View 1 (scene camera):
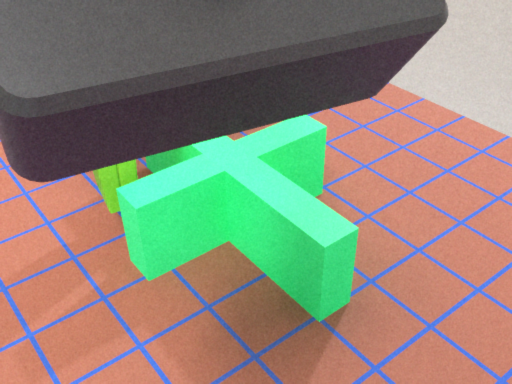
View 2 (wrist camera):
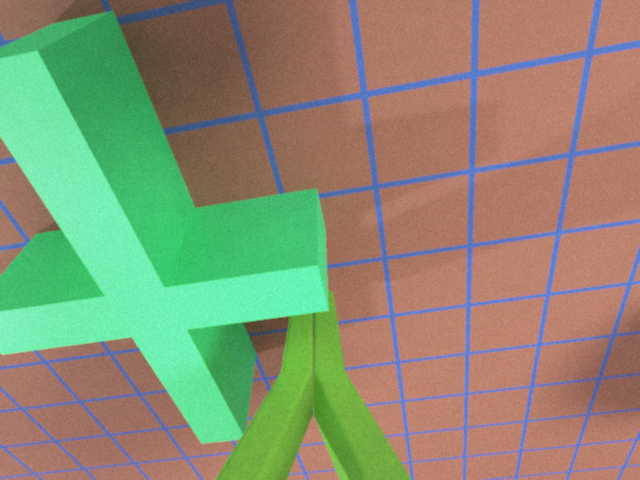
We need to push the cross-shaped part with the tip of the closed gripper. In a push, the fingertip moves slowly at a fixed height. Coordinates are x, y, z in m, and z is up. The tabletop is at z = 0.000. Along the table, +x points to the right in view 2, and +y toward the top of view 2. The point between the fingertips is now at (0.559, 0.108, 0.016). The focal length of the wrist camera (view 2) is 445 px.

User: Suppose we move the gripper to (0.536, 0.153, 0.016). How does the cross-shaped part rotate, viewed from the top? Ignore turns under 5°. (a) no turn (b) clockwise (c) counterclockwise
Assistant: c

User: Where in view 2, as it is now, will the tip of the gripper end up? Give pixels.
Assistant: (218, 189)
